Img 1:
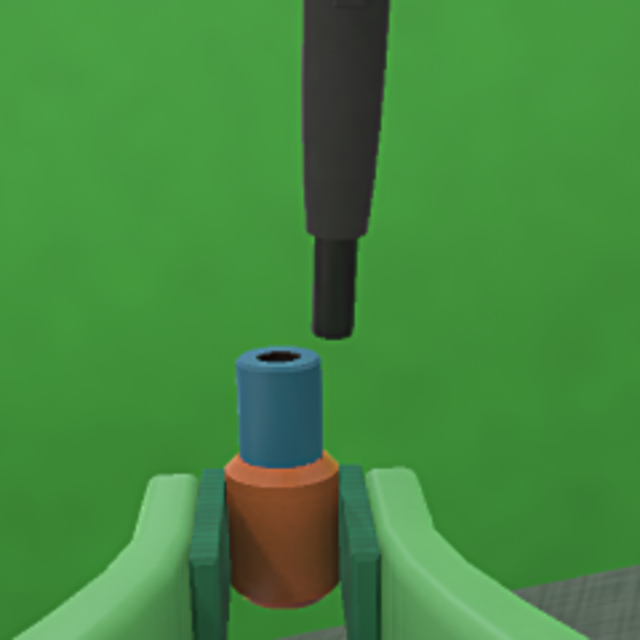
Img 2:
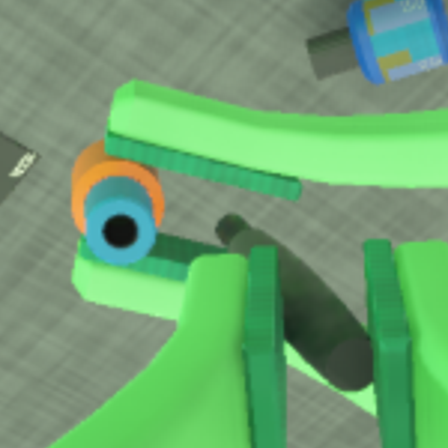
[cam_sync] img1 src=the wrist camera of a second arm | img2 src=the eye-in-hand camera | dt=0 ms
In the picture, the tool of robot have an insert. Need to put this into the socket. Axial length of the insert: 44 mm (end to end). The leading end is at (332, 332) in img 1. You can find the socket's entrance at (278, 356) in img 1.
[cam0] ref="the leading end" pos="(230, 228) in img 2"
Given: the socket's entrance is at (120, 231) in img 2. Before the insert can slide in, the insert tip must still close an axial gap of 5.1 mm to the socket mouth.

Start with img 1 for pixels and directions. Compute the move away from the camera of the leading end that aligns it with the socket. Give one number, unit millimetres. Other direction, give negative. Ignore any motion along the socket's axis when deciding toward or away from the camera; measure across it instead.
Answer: 11.3
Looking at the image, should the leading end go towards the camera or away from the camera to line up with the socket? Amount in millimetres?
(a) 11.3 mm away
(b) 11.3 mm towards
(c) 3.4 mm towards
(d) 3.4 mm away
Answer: a
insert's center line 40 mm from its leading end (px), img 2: (341, 351)
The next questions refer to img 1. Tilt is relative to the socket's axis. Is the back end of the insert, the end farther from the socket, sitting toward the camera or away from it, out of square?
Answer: Toward the camera
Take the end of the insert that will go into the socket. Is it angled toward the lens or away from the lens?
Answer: Away from the lens
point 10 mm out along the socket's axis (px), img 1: (275, 250)
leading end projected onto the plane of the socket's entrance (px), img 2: (226, 216)
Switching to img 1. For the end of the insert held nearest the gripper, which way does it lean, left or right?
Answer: right
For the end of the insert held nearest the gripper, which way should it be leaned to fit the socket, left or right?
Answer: left
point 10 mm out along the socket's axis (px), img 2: (123, 258)
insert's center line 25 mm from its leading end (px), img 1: (346, 18)
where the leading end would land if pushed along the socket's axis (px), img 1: (333, 389)
